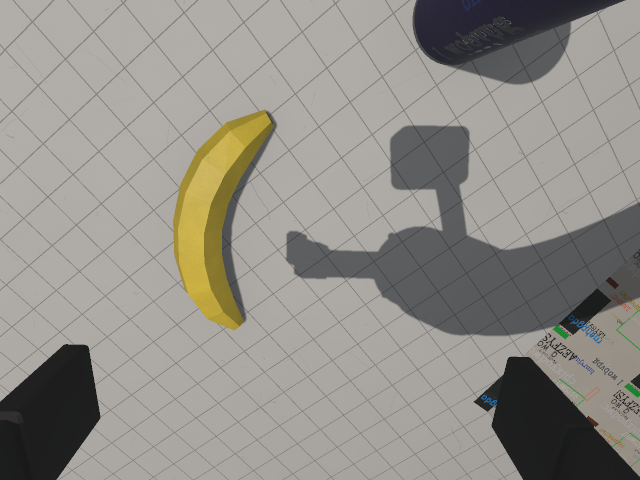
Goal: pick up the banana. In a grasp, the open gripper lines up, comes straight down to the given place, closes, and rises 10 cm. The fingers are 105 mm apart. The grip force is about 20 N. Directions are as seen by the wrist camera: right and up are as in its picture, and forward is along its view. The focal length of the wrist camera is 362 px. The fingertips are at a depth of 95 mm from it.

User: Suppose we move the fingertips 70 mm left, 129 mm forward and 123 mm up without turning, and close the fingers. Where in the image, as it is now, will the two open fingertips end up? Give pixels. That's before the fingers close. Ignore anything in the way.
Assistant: (112, 98) and (284, 107)

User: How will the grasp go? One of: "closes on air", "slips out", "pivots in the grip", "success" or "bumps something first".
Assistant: slips out

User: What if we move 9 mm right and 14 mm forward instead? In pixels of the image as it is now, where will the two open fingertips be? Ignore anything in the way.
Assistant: (156, 362) and (505, 371)
